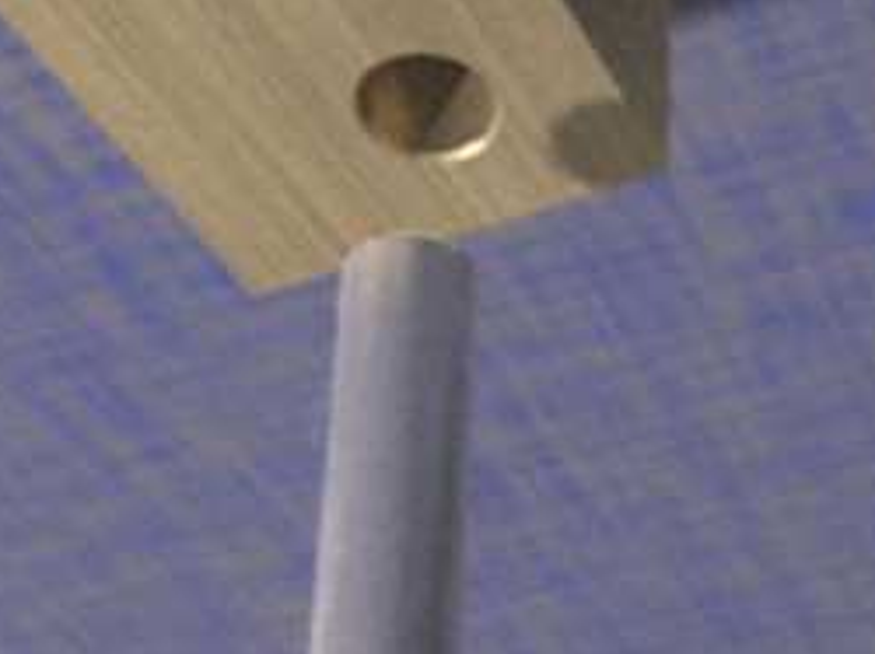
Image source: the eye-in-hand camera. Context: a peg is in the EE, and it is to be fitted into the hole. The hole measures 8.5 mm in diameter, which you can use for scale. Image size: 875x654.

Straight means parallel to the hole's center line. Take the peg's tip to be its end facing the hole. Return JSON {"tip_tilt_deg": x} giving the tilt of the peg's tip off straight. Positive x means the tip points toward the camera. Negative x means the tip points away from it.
{"tip_tilt_deg": 4.0}
